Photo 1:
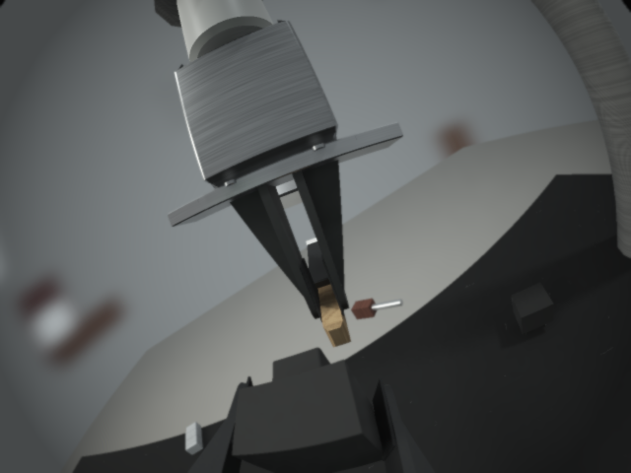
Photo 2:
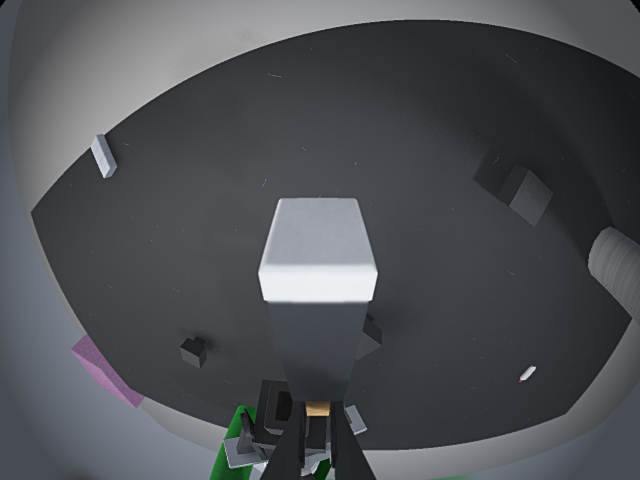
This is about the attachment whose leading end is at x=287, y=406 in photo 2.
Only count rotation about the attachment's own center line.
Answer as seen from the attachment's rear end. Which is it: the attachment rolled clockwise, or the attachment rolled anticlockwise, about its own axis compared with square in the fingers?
anticlockwise
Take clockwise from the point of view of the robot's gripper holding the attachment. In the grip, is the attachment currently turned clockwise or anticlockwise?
anticlockwise
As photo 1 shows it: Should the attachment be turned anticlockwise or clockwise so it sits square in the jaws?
clockwise
